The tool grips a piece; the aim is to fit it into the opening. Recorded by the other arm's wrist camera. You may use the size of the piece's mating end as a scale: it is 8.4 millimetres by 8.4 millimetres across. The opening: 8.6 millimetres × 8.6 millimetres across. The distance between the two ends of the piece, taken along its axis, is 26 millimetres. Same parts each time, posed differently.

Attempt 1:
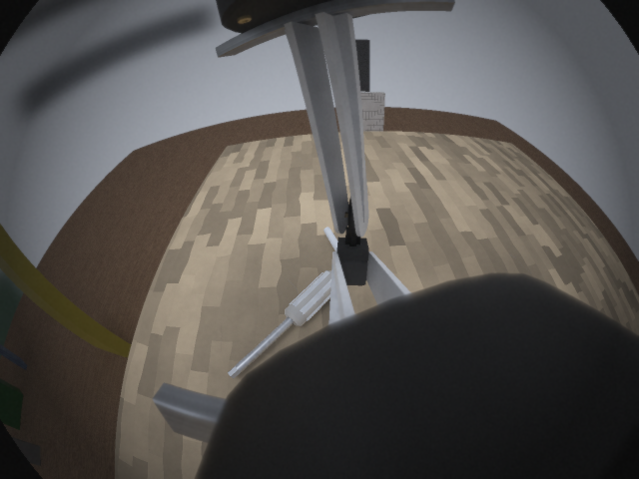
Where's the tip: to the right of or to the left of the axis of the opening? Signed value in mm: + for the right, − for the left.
0.0
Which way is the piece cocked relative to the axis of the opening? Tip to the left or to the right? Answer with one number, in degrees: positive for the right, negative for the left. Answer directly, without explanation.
0
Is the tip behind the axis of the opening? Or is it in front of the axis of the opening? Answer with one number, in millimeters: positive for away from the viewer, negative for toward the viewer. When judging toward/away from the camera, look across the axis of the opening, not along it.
0.0
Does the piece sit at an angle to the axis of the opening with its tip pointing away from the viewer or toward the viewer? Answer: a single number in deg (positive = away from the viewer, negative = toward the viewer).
0
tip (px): (352,242)

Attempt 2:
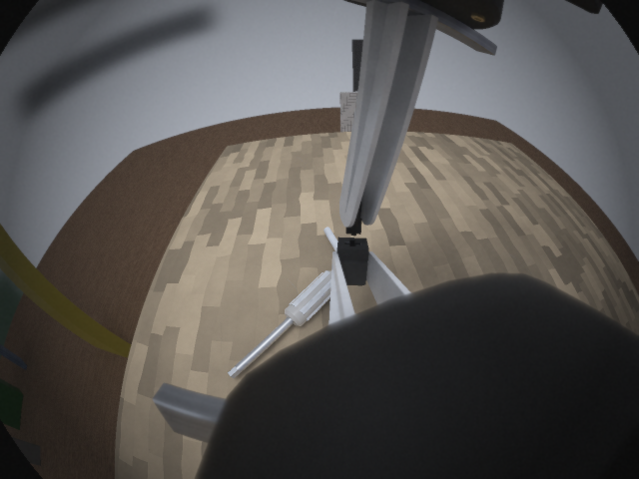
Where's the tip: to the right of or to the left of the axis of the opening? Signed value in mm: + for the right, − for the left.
0.1
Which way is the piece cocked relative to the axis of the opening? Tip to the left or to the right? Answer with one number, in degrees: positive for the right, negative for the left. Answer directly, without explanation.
0
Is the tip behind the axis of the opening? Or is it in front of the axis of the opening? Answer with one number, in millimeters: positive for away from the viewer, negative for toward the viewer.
-0.1
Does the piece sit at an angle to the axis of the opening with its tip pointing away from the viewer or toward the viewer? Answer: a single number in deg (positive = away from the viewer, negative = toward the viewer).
0
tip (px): (353,233)

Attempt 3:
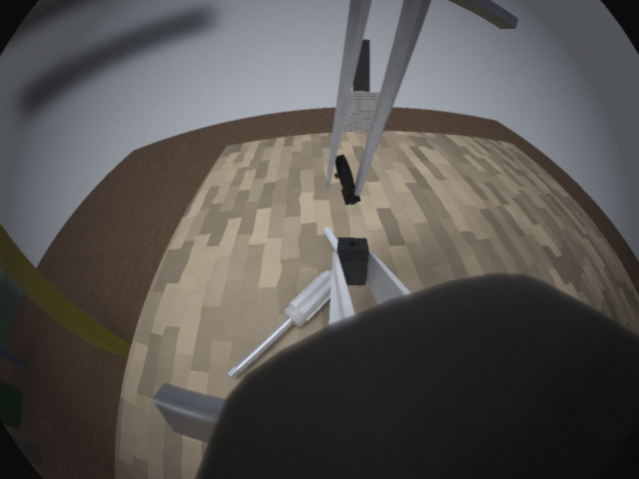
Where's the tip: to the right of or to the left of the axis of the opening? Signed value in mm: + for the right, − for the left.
-0.7
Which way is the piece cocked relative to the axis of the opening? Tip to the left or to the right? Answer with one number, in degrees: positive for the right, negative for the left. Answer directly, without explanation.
17
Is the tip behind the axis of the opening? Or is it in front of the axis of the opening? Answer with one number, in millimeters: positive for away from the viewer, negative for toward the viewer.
-1.7
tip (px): (353,202)

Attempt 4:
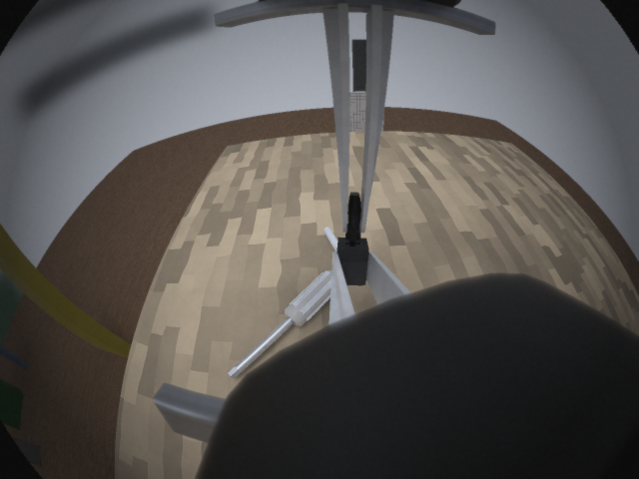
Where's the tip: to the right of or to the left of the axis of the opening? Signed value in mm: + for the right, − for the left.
0.0
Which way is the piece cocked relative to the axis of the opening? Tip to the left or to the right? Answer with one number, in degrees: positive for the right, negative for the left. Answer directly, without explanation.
0
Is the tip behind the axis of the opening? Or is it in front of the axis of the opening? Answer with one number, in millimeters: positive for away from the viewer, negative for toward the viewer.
0.0
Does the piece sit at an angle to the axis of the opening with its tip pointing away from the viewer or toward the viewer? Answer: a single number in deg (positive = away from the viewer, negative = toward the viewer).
0
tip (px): (352,239)

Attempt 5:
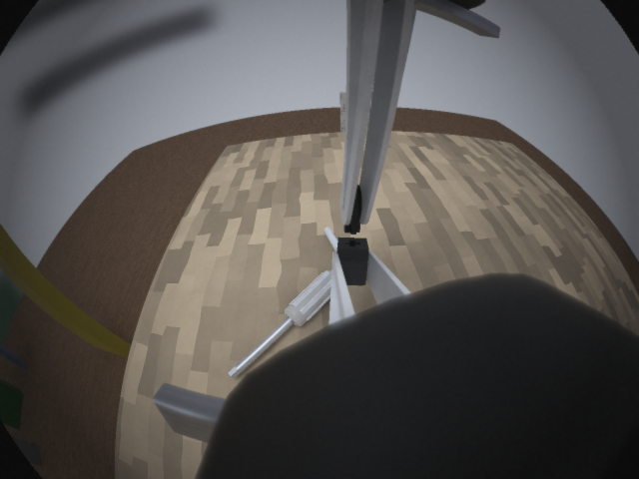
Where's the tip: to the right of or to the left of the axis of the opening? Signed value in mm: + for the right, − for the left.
-0.8
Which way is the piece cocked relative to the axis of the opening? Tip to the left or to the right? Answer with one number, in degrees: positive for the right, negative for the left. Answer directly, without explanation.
0
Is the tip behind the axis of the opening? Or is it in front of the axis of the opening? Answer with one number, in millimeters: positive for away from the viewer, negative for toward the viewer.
-3.6
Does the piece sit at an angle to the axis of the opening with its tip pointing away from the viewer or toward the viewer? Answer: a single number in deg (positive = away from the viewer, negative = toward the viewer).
0
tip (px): (351,232)

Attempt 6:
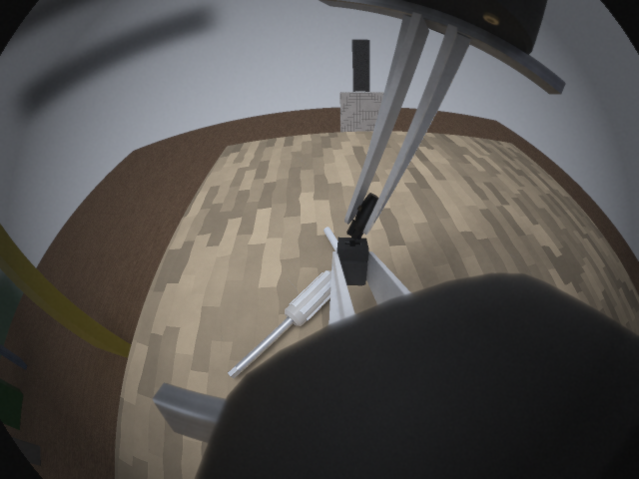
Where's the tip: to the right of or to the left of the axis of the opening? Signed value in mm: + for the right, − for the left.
0.0
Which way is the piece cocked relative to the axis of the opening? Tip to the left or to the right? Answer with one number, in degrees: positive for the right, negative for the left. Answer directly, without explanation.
-24
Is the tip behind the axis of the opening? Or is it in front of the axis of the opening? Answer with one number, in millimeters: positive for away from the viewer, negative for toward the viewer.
0.1
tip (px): (353,236)

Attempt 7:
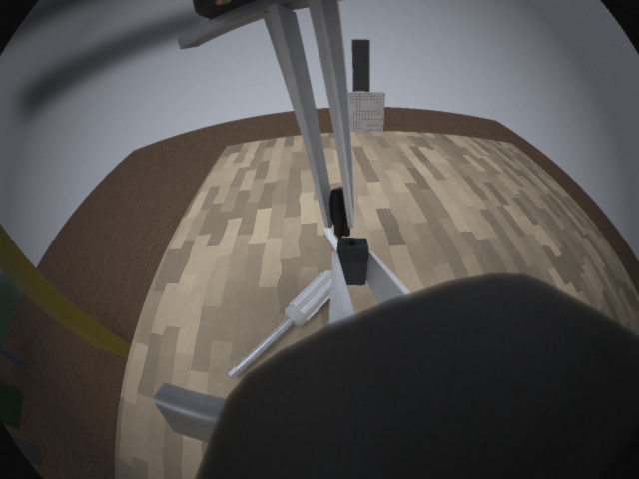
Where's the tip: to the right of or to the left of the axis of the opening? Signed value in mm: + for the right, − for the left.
-5.9
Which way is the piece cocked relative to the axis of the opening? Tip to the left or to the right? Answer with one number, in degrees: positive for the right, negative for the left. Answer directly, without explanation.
5
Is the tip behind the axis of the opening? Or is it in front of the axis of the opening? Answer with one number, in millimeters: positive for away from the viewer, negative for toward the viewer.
-2.5
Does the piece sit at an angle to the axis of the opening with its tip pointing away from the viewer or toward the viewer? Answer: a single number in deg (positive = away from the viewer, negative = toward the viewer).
0
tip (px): (342,234)

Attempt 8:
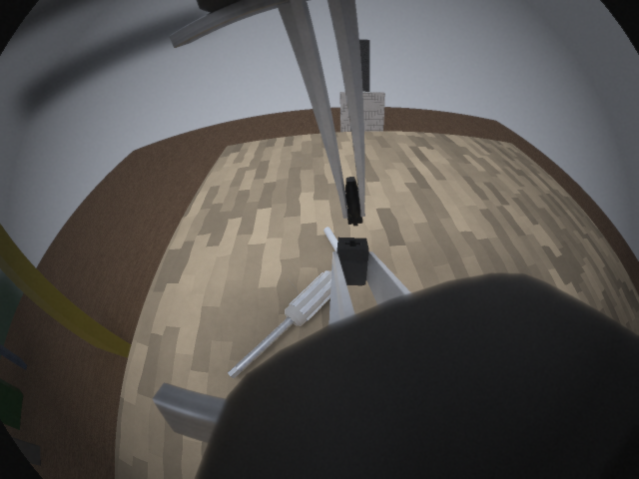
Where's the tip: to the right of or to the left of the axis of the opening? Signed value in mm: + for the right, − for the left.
1.0
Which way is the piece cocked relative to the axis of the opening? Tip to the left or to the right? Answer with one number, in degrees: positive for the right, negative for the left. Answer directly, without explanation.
8
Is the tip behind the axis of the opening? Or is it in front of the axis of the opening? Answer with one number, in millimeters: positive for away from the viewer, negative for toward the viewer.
4.9
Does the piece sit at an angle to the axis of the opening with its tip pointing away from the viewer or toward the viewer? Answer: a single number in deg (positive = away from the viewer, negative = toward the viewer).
8
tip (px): (355,222)
